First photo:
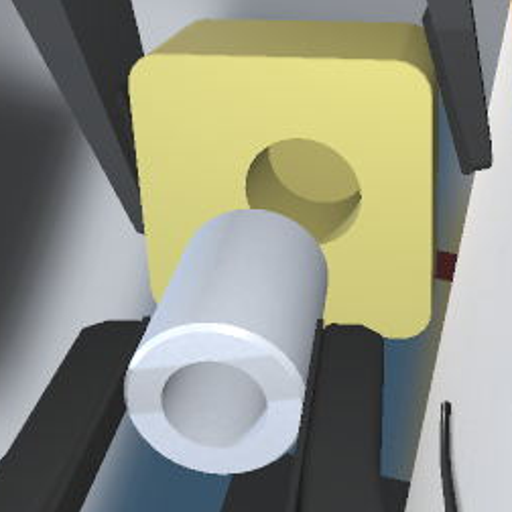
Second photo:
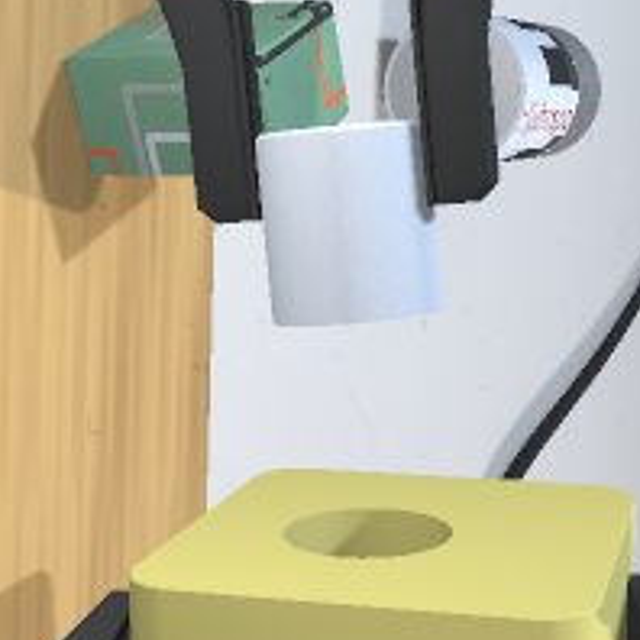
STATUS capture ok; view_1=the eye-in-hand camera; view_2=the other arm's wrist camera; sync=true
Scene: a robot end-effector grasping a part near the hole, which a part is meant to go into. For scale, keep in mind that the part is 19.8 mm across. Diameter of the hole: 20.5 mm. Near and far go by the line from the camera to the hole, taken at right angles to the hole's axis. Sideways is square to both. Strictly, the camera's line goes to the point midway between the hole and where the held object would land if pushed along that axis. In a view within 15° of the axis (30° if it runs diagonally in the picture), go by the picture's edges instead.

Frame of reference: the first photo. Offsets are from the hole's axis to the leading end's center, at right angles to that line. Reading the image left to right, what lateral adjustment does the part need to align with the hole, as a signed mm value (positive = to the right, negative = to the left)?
+1.3 mm
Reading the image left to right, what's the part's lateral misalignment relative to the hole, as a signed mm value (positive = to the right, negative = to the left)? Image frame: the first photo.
-1.3 mm
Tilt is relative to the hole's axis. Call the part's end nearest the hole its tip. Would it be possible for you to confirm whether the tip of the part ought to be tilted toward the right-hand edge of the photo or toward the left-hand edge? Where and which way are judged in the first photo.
It ought to be tilted toward the right-hand edge.
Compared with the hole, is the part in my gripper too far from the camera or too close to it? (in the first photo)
It's too close to the camera.
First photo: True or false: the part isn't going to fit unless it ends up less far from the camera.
False
